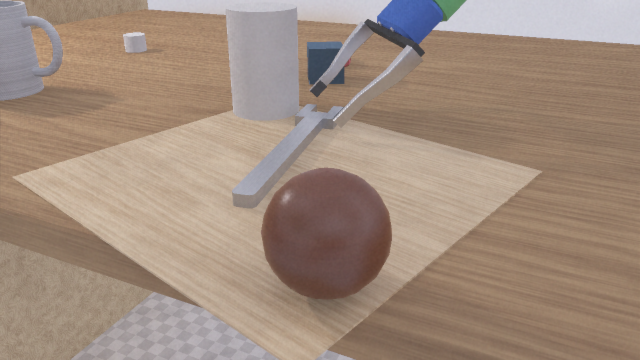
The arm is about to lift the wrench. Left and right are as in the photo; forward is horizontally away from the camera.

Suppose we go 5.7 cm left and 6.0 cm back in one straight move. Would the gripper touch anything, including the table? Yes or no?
Yes
